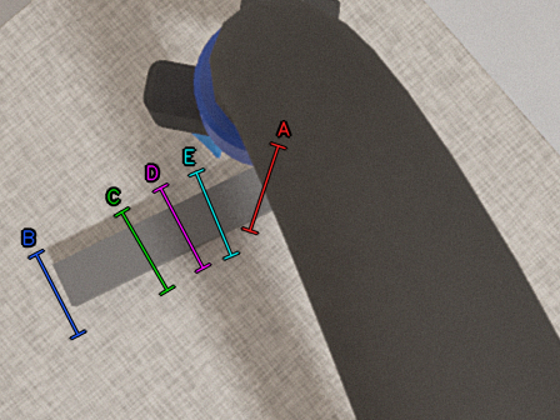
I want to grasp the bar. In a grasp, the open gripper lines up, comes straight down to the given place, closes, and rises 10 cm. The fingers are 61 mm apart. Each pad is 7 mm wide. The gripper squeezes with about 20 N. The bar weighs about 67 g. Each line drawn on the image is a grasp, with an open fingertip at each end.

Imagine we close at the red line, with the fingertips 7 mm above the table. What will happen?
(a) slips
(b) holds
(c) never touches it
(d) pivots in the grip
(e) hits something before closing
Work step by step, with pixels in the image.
Open fingertips: (249, 230) and (278, 145)
Way in: clear.
The fingers overlap it by 9 mm from their tips.
They meet a corner or a slope.
That's too steep for friction to hold.
Answer: a
